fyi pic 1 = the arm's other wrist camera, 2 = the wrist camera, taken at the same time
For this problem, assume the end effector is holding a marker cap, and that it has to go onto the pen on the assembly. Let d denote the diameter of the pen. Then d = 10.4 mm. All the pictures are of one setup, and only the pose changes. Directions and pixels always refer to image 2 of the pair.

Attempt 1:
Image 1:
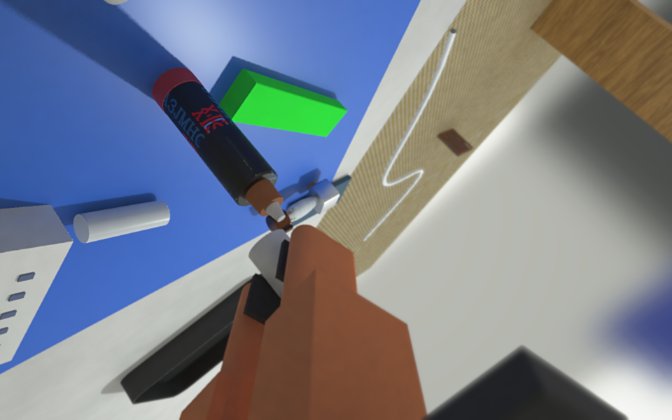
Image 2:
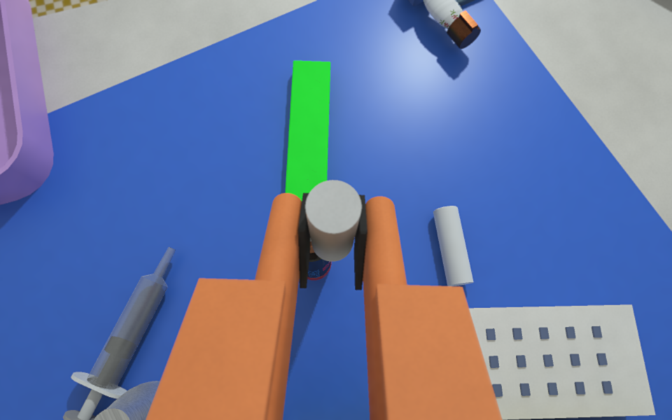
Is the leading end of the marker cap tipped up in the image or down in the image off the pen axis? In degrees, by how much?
0.6° down
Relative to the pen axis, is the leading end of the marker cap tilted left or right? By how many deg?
0.6° right
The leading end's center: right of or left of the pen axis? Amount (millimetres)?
8.0 mm right
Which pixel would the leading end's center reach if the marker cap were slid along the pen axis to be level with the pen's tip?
(332, 243)

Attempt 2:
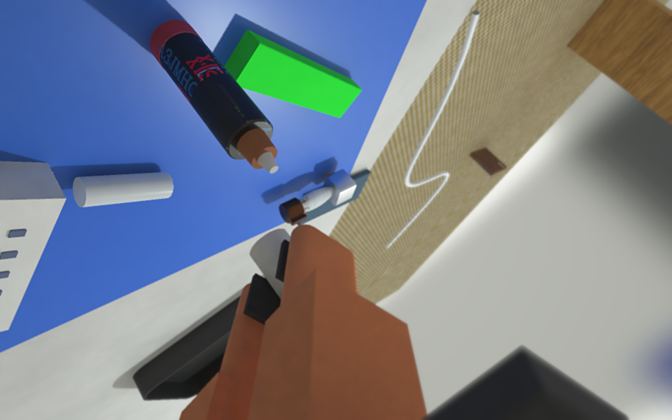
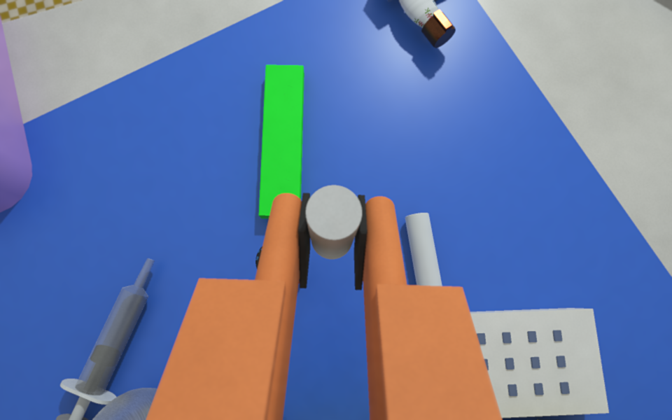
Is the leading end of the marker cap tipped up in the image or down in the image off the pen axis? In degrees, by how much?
2.1° down
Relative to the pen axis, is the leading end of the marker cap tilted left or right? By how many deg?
0.5° left
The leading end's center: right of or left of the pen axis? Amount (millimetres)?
21.8 mm right
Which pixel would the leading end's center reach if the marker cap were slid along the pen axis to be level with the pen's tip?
(331, 242)

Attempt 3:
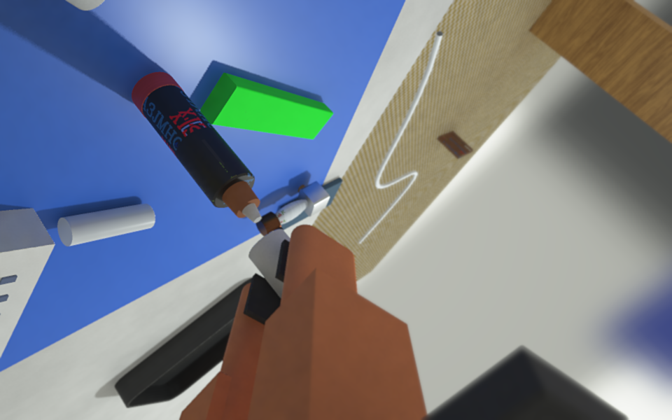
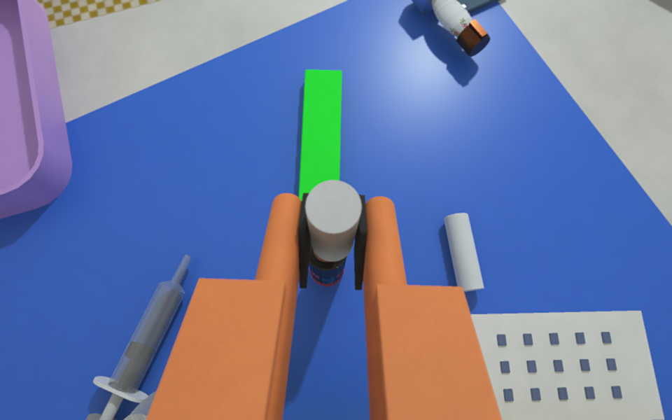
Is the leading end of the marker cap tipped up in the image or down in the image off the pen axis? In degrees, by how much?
0.8° down
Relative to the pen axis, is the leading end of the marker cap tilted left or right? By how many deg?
0.1° left
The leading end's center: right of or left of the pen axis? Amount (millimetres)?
2.2 mm right
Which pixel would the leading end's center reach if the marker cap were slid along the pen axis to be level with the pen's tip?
(332, 246)

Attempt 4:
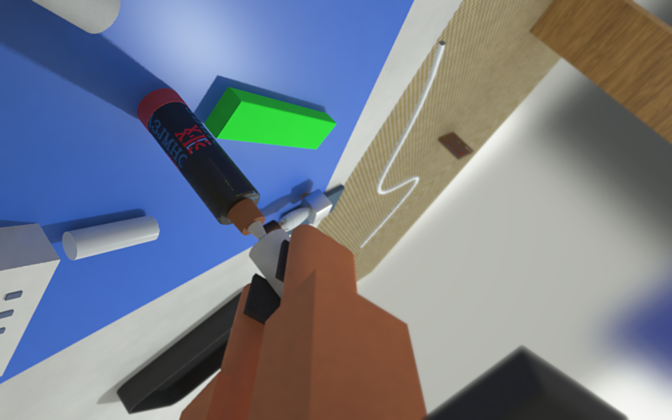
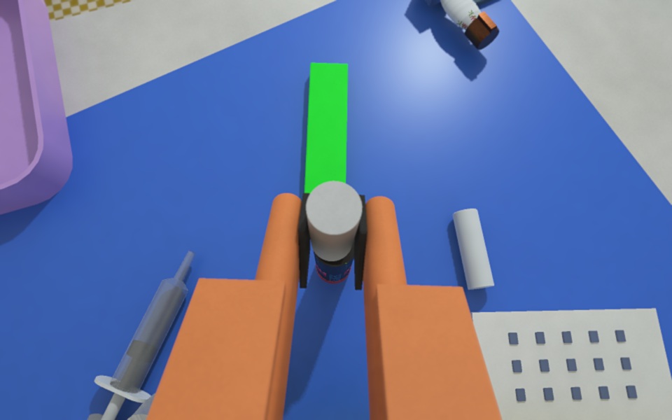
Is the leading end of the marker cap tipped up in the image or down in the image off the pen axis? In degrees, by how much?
0.2° down
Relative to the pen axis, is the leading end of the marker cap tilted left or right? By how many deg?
0.5° left
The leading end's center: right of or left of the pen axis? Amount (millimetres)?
1.2 mm left
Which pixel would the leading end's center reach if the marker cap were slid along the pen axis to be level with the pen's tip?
(331, 242)

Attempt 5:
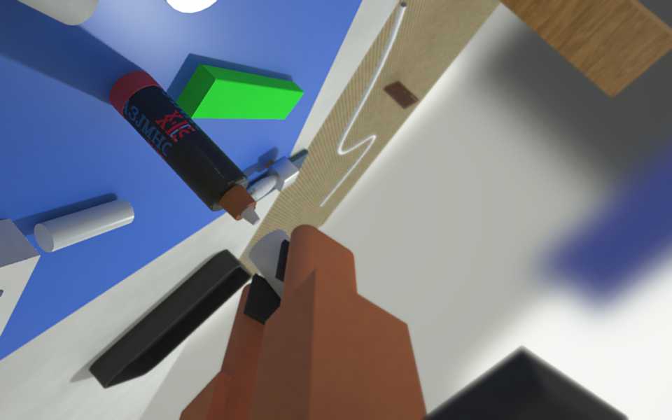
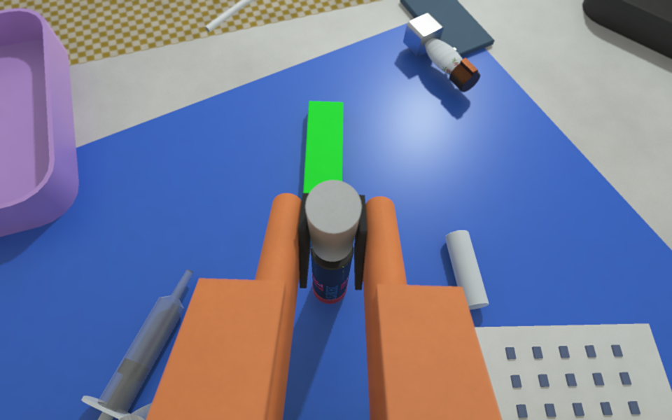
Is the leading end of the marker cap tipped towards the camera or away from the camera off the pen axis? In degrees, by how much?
8.9° away
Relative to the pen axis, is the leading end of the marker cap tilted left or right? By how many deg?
0.4° right
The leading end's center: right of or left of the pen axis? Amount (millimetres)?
0.1 mm left
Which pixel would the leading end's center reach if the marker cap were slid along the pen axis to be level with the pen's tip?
(331, 249)

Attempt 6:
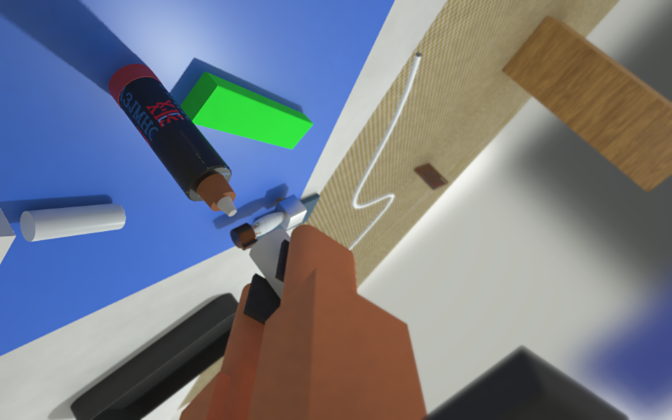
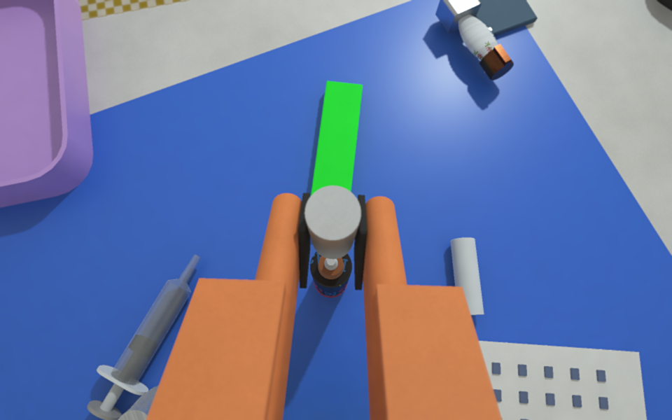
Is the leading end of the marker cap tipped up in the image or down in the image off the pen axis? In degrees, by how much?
2.0° up
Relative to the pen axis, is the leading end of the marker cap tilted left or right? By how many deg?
0.2° right
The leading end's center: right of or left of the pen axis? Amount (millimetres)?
0.5 mm right
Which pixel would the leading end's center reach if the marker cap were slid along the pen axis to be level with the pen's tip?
(332, 246)
